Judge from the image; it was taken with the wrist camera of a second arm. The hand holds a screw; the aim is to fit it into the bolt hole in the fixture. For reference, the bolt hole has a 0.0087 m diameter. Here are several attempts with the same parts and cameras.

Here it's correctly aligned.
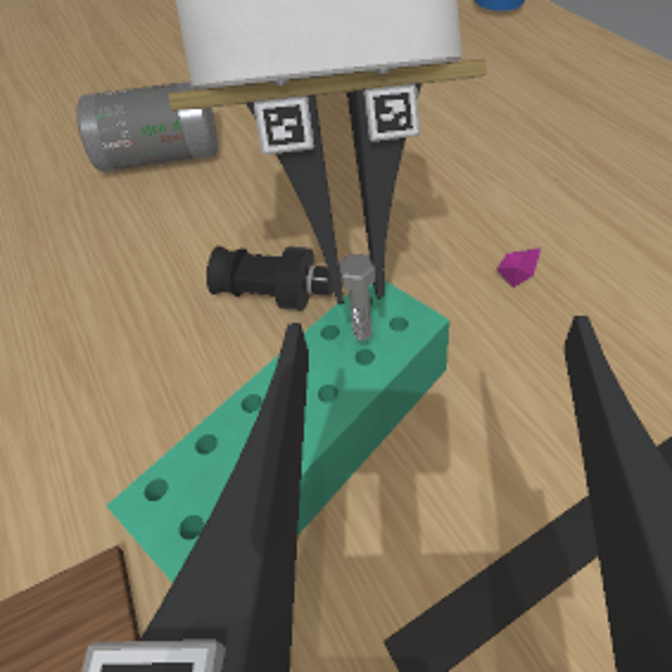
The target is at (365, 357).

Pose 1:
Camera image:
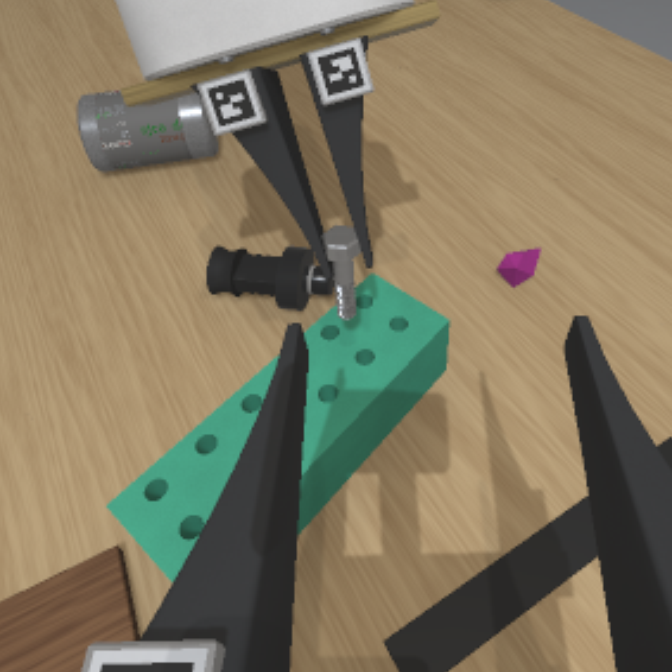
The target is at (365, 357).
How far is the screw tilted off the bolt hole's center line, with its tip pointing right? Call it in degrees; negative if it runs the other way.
-2

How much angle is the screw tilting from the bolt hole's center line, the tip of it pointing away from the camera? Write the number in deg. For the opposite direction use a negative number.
-2

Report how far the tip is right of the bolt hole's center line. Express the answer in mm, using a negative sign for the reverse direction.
-5.6
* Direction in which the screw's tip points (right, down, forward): [-0.01, 0.74, 0.67]

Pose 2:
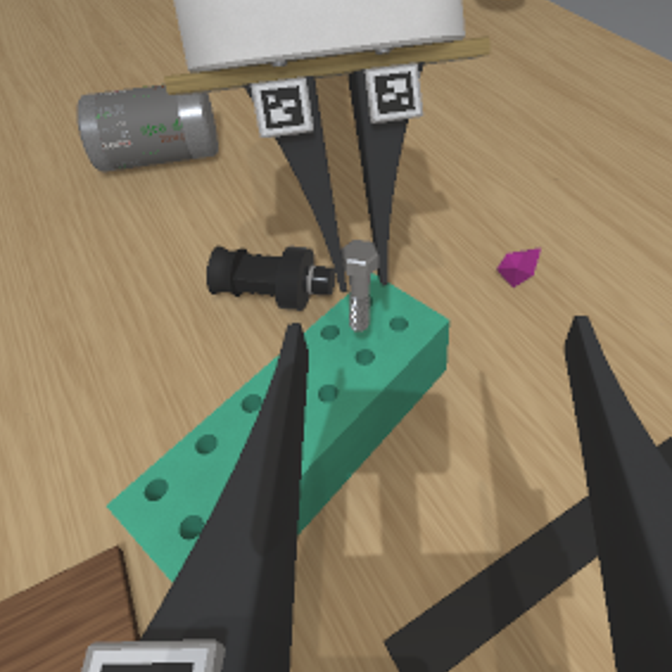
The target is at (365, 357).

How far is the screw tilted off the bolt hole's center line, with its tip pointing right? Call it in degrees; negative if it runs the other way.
-4

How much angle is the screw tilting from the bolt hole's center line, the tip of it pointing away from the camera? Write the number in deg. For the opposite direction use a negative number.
-2

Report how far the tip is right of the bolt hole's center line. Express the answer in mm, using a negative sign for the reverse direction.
-1.1
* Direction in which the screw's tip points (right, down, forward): [-0.05, 0.73, 0.68]

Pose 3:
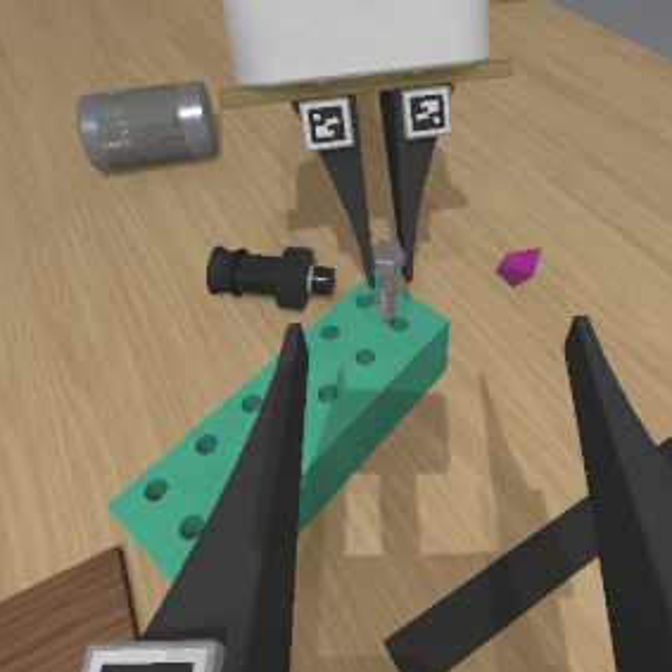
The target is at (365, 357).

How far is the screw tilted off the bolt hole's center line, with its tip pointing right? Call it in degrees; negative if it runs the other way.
-2

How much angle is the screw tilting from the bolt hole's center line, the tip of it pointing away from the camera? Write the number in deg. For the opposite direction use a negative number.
3

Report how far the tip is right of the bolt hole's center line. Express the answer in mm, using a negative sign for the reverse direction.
11.5
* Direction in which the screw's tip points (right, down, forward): [-0.01, 0.67, 0.74]

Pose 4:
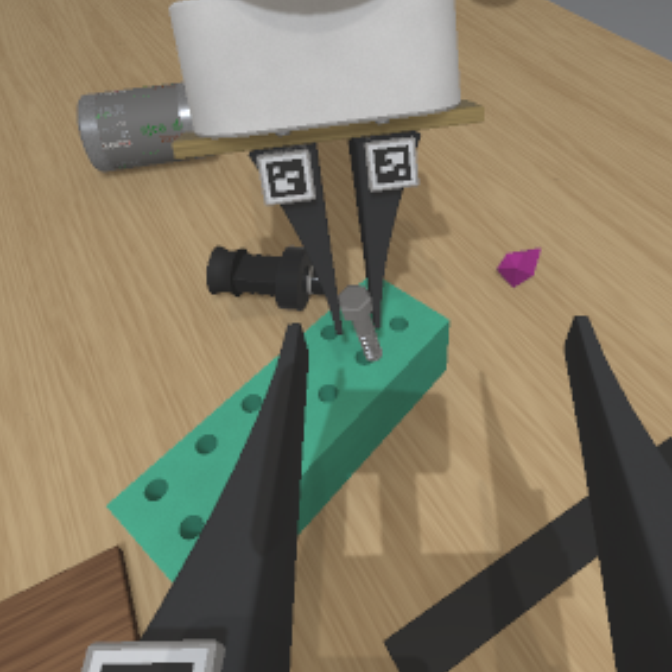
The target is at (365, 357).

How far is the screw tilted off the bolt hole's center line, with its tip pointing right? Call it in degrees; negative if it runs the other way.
9

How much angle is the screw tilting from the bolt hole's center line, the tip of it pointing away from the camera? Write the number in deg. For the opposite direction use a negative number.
2

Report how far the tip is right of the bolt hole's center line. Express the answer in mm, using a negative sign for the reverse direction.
4.0
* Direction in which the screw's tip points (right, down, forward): [0.16, 0.66, 0.73]

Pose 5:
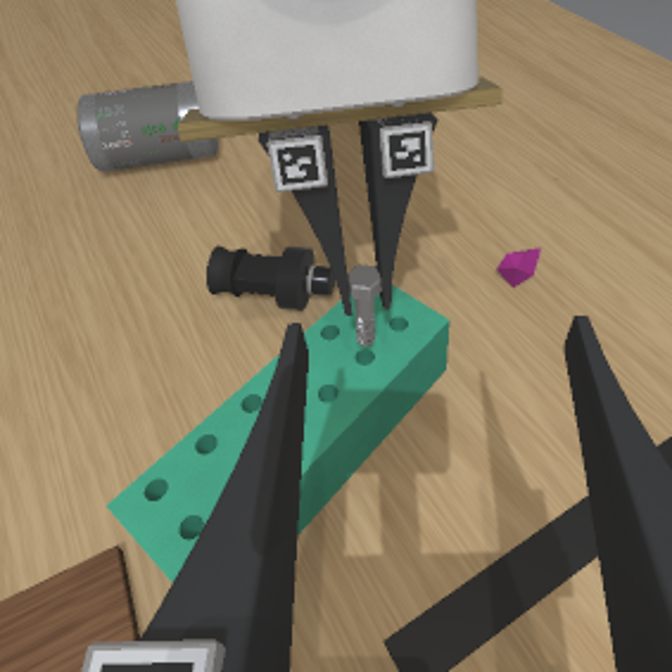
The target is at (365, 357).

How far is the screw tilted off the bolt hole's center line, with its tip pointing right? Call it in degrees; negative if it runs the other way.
-2

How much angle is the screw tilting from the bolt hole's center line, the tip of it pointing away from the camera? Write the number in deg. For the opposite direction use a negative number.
1

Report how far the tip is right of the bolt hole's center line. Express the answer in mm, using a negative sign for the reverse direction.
1.0
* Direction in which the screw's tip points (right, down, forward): [-0.02, 0.70, 0.72]

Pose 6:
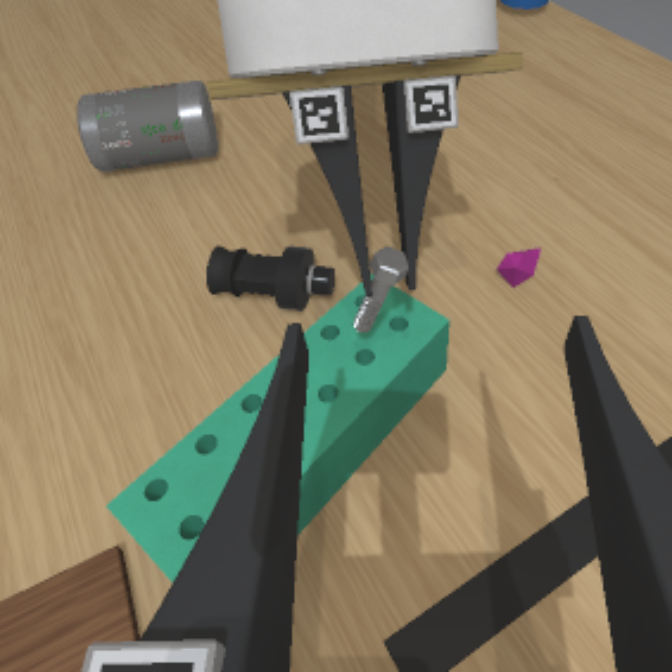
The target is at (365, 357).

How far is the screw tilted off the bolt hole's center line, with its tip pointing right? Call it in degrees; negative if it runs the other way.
-19

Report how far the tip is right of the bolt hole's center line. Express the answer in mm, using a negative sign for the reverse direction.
0.0
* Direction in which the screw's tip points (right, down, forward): [-0.32, 0.68, 0.66]

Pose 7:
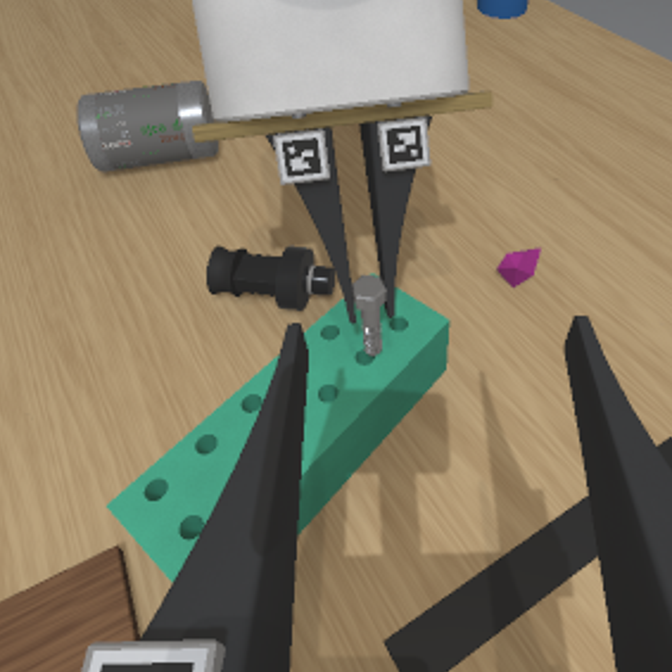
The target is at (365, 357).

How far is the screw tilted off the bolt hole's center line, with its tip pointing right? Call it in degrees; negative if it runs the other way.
0

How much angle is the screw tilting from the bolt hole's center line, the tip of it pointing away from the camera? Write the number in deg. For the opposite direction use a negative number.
1

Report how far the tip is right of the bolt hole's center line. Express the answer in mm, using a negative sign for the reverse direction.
3.9
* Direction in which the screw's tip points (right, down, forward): [0.01, 0.70, 0.71]
